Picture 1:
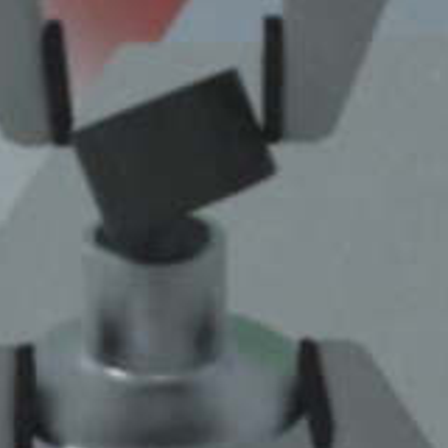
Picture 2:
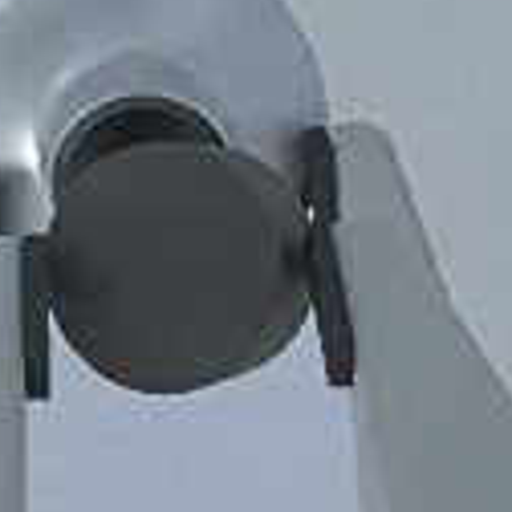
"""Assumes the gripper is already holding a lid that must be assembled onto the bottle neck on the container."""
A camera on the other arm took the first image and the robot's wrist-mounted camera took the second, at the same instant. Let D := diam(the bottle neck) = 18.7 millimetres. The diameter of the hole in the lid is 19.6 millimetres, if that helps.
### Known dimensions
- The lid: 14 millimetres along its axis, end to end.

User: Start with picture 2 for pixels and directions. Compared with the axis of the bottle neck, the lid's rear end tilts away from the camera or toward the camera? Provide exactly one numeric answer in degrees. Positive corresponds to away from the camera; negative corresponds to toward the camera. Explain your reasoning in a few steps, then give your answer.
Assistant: Leading end at (205, 261)
10 mm back along its center line: (172, 266)
If it were straight, that would be at (214, 297)
The difference has a component of 34.7 px toward the camera
At about 10.66 px/mm, that's 34.7 / 10.66 = 3.3 mm
Its rear end leans asin(3.3 / 10) = 19° that way, so its leading end points away from the camera
So: -19
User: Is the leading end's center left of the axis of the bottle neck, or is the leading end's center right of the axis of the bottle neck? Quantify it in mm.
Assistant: Right, 4.4 mm
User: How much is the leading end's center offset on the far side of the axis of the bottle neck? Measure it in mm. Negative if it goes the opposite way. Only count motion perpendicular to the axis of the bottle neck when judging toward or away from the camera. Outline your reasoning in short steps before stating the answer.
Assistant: Picture 2: leading end at (205, 261), bottle neck at (142, 184)
Picture 1: leading end at (193, 204), bottle neck at (152, 233)
Let g be the gap along the axis, d the offset away from picture 2's camera, and s the offset to the right in picture 2
s ≈ 4.4 mm
In picture 2 it looks 8.1 mm out along the axis: 0.28 g + 0.96 d - 0.04 s = 8.1
In picture 1 it looks 3.4 mm out along the axis: 0.92 g - 0.39 d + 0.04 s = 3.4
Solving: g = 6.4 mm, d = 6.8 mm
So: 6.8
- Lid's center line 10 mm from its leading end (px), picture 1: (162, 128)
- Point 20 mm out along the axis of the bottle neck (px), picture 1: (147, 84)
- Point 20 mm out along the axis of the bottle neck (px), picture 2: (153, 248)
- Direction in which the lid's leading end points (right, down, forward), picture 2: [0.38, 0.07, 0.92]
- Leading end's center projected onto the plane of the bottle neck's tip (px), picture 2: (200, 240)
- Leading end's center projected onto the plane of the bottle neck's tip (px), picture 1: (194, 252)
